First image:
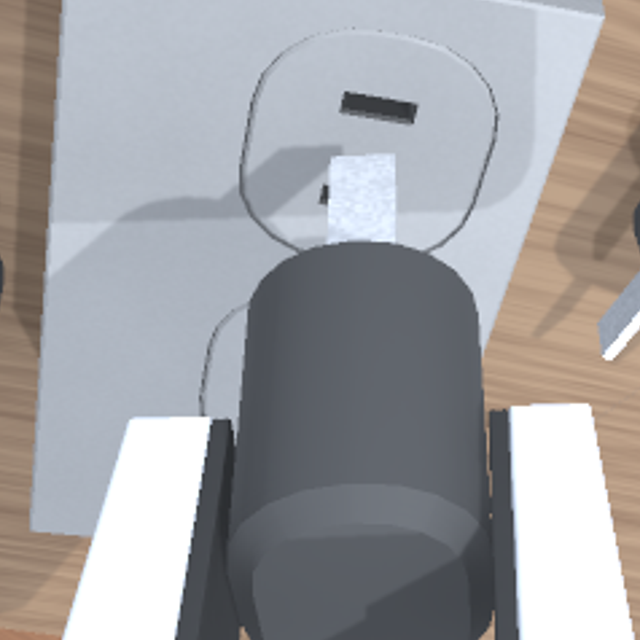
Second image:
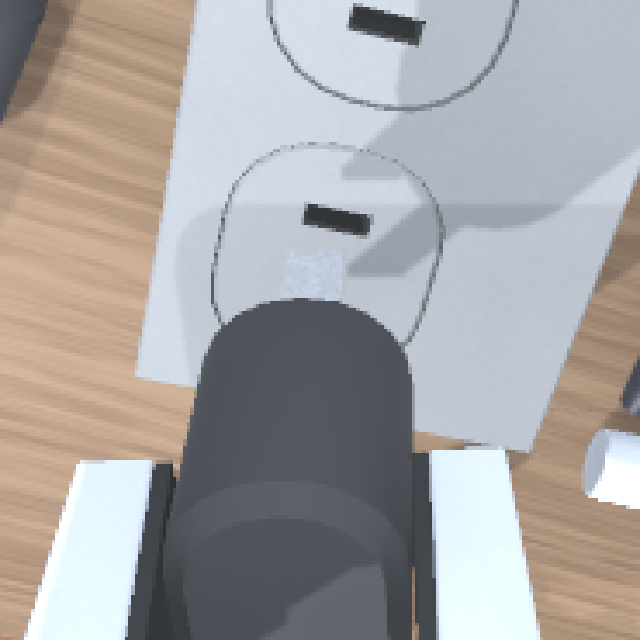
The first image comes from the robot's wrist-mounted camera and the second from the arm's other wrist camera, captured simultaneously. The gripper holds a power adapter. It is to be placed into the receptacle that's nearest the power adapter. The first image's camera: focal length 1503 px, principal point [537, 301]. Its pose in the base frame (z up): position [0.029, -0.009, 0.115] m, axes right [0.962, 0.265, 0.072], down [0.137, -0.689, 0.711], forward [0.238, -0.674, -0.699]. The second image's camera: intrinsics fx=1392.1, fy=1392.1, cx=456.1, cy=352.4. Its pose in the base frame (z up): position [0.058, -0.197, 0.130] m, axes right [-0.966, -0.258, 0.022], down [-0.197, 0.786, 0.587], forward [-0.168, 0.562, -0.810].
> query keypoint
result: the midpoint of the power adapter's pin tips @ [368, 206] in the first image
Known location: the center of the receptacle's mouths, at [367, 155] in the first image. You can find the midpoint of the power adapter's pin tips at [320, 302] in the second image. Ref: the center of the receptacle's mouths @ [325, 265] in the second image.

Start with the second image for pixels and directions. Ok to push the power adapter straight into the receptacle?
No. Roll the power adapter 15° clockwise, as seen from its rear end. Then slide it straight in.

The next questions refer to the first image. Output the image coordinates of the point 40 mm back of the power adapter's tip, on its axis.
[365, 528]

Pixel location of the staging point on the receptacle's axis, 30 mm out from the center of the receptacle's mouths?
[364, 366]

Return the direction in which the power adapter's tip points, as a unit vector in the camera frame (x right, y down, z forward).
[-0.07, -0.71, 0.70]

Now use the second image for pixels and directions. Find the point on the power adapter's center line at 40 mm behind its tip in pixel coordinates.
[295, 552]

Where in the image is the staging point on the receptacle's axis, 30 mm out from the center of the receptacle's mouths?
[309, 427]

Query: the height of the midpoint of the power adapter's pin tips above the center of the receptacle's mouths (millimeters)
7.9 mm

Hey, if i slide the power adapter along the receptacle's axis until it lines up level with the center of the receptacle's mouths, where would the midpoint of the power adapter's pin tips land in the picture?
[324, 264]

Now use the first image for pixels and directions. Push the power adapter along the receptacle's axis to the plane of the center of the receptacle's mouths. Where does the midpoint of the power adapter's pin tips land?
[368, 156]
